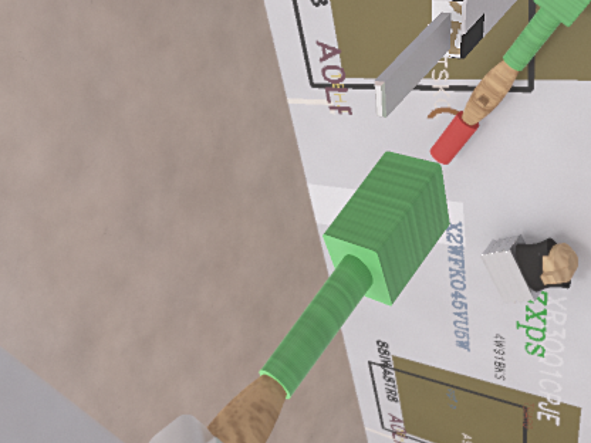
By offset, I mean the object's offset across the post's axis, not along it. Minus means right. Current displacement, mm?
-17.1 mm
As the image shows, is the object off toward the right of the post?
Yes
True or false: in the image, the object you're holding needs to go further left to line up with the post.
True
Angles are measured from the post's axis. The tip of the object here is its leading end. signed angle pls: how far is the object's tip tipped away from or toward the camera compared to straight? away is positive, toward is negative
-13°
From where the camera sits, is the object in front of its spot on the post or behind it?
behind
